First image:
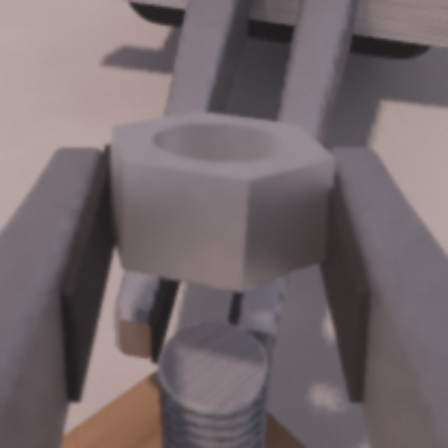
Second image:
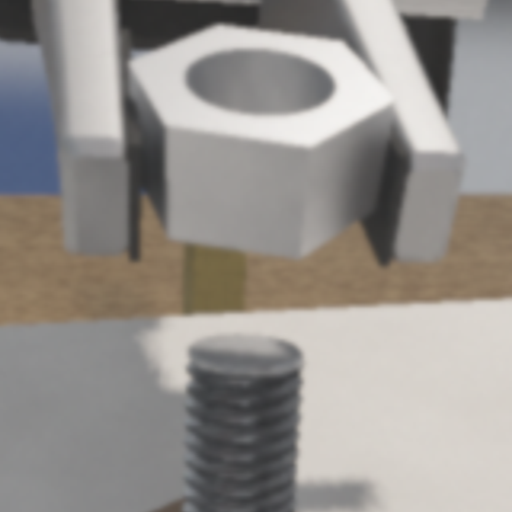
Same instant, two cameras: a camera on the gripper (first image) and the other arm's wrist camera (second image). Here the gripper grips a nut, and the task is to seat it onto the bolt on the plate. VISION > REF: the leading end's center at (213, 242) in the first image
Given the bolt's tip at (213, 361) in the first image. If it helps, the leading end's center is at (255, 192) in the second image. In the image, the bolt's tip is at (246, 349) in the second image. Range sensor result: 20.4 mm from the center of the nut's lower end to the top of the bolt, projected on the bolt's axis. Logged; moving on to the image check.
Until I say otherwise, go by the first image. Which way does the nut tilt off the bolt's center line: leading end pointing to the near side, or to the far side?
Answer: Near side

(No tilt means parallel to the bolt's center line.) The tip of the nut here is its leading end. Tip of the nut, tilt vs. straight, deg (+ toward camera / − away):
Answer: 21.5°

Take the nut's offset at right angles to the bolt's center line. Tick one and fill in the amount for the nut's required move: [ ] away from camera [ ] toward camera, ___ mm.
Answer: Toward camera, 2.9 mm

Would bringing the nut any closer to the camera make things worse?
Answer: No

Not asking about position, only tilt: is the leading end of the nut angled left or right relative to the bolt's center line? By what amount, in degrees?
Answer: Left, 3.0 degrees

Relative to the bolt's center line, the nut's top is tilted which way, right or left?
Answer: Right
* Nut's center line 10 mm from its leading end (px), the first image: (217, 168)
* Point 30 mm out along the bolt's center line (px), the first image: (213, 201)
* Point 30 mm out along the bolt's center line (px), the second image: (255, 104)
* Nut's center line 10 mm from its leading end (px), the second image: (259, 111)
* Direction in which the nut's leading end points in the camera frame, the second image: [-0.07, 0.69, 0.72]
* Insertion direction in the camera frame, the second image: [-0.06, 0.91, 0.41]
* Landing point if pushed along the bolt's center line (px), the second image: (248, 356)
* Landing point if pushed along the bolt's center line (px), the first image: (213, 344)
